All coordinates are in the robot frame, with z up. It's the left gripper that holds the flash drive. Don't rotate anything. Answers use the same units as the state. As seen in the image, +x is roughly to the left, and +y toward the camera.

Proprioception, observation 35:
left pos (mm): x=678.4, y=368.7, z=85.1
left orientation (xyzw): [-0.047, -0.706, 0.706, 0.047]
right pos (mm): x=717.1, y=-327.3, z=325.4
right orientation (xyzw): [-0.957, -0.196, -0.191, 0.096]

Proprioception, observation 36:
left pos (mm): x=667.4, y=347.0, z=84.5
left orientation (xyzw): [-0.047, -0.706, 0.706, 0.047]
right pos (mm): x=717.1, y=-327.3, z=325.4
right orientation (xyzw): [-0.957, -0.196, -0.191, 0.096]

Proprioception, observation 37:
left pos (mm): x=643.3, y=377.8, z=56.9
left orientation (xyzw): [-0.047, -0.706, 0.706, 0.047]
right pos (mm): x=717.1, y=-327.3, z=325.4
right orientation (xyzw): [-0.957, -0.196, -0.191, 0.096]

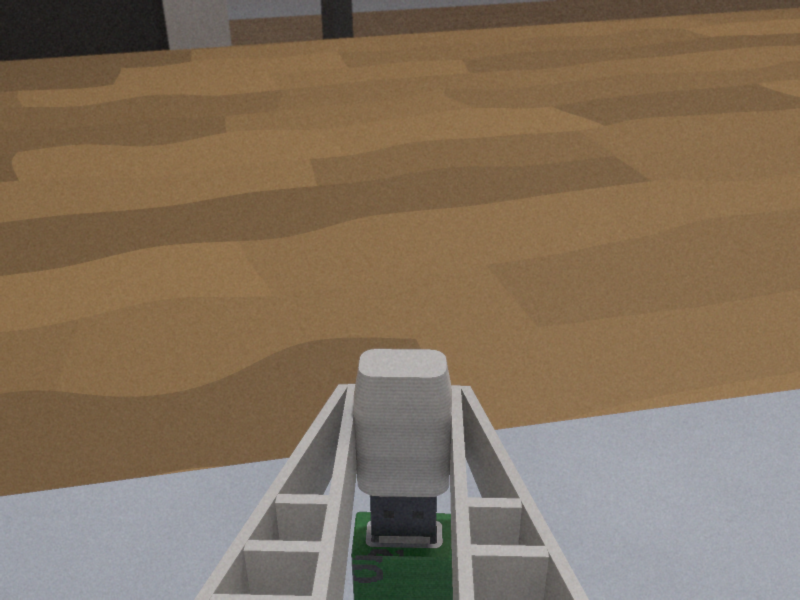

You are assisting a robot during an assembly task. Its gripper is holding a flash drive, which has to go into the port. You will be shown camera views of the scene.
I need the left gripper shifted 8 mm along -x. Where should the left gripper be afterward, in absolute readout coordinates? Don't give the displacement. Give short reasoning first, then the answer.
Now at x=643.3, y=377.8, z=56.9
Move by x=-8.0, y=0.0, z=0.0
x: 643.3 - 8.0 = 635.3
y: 377.8 + 0.0 = 377.8
z: 56.9 + 0.0 = 56.9
=> x=635.3, y=377.8, z=56.9

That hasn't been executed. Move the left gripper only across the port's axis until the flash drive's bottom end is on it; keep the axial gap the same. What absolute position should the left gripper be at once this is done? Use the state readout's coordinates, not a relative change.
x=643.2, y=377.8, z=56.9
